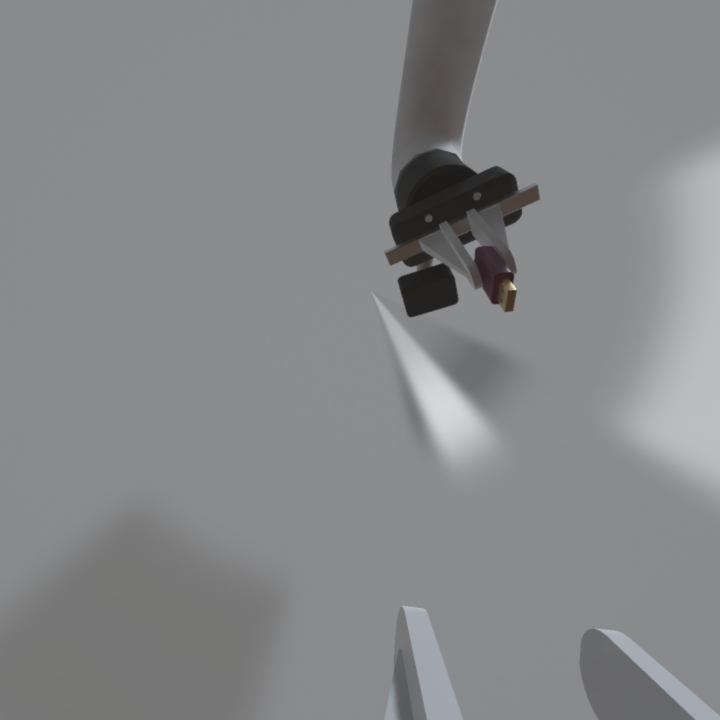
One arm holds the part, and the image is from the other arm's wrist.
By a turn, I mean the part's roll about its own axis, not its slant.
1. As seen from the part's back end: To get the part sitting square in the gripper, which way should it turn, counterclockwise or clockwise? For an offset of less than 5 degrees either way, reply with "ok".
clockwise
